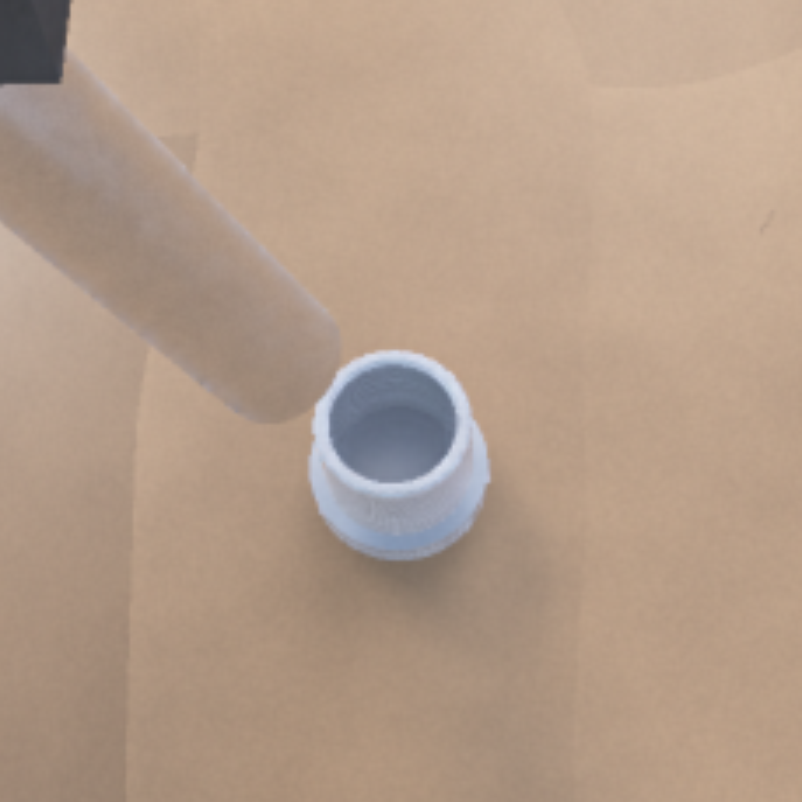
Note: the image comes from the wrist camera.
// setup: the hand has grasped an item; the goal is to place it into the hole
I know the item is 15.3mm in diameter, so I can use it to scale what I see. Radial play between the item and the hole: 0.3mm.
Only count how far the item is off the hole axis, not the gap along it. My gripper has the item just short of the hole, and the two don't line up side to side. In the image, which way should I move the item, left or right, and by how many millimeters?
Right, 11.5 mm
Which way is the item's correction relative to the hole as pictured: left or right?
Right
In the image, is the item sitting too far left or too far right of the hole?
Left
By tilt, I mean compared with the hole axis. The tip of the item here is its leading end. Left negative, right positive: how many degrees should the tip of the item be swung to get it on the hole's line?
-18°
